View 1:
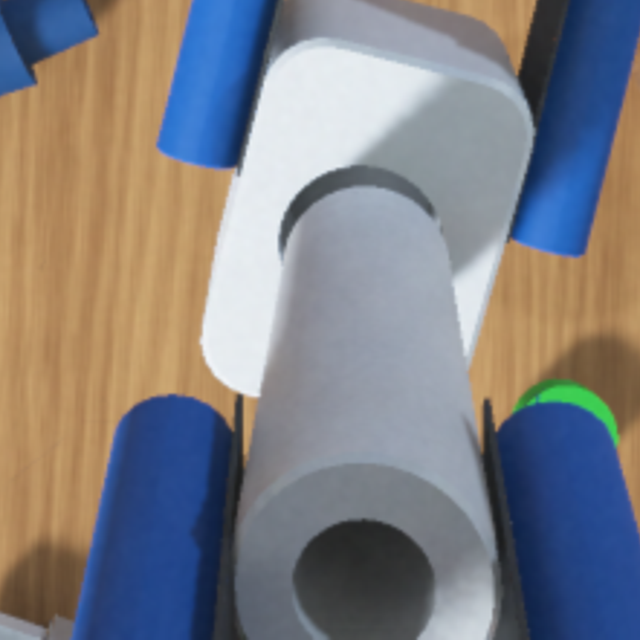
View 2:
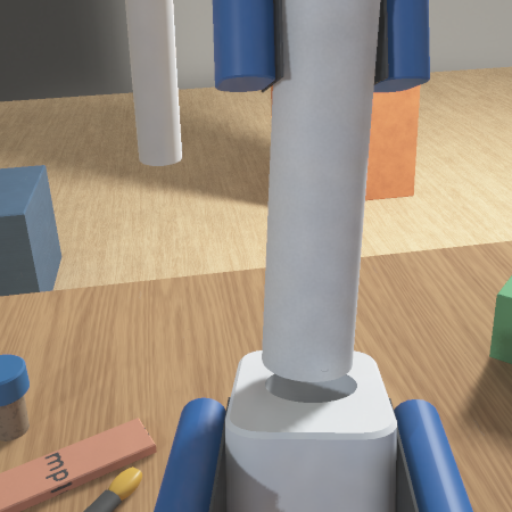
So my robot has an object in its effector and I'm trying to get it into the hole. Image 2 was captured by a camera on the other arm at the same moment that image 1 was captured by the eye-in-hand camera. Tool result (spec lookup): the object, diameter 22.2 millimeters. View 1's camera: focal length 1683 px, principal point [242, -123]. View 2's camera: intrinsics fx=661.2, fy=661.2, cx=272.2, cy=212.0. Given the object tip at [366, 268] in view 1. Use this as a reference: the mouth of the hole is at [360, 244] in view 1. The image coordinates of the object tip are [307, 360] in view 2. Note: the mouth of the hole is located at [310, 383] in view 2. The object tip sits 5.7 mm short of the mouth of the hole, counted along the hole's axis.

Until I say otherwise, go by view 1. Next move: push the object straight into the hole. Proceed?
No. Swing the object's back end 7 degrees away from the camera, pivoting on its leading end. Move the object 0.6 mm left and 1.1 mm toward the camera. Then slide it straight in.
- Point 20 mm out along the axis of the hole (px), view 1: [363, 306]
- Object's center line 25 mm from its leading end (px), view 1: [365, 329]
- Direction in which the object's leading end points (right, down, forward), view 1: [0.08, -0.06, 1.00]
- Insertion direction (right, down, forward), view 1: [0.05, -0.18, 0.98]
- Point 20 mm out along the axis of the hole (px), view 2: [310, 304]
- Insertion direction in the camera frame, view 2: [0.01, 0.99, 0.13]
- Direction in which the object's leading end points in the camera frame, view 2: [-0.04, 0.97, 0.23]
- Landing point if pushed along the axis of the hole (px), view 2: [307, 382]
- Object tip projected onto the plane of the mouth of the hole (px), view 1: [365, 251]
